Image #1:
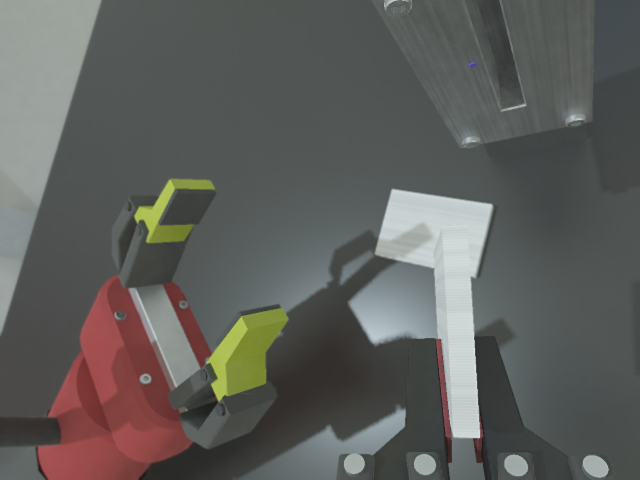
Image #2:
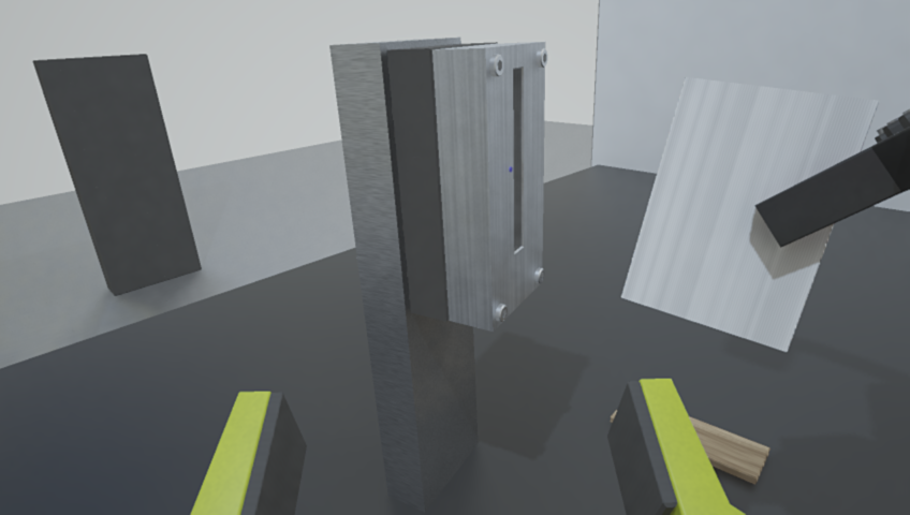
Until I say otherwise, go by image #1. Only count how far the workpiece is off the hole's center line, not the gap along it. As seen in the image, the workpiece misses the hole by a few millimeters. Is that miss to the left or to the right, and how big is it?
To the left, 19 mm

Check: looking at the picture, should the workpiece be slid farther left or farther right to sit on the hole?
Farther right

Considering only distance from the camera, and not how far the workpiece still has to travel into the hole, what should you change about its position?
Move it closer to the camera

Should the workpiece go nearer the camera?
Yes

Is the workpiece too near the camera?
No

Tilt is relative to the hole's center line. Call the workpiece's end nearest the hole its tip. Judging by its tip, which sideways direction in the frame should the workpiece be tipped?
Left

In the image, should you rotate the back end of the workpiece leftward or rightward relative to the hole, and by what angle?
Rightward, 2°

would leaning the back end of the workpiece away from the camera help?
no

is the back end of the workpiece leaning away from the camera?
yes

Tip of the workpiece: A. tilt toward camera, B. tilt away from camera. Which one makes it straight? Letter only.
B
